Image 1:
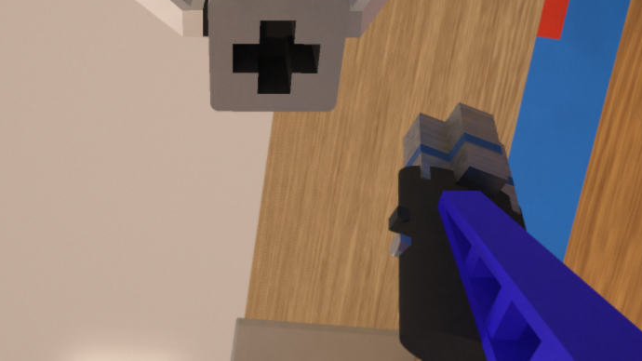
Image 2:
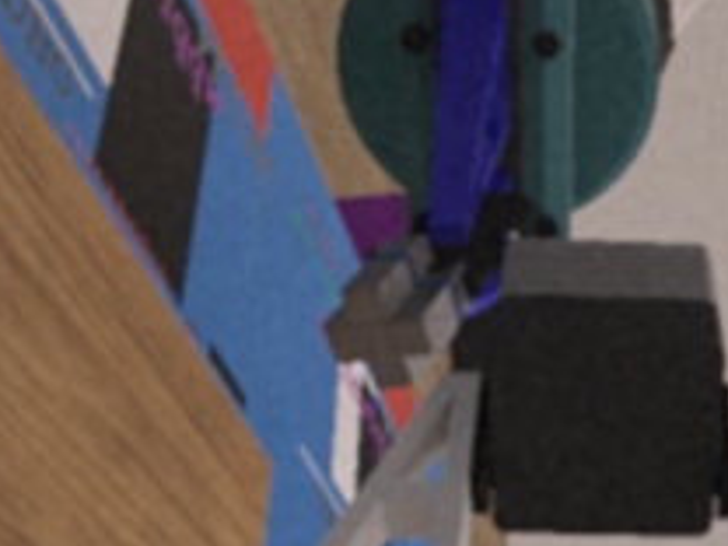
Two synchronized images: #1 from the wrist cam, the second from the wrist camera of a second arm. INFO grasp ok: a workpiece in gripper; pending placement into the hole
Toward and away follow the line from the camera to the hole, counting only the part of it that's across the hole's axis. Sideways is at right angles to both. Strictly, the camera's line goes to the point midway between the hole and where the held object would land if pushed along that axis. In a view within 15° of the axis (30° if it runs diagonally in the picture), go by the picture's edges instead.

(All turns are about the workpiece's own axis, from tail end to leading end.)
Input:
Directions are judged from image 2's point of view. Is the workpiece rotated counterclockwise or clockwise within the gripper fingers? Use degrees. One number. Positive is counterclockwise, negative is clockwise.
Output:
15
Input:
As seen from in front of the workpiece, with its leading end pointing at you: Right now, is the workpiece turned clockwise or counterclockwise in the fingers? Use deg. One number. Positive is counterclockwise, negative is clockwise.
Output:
15
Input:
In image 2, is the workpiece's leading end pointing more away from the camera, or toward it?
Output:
toward
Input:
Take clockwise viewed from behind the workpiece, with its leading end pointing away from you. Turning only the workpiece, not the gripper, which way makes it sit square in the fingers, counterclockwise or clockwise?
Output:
counterclockwise
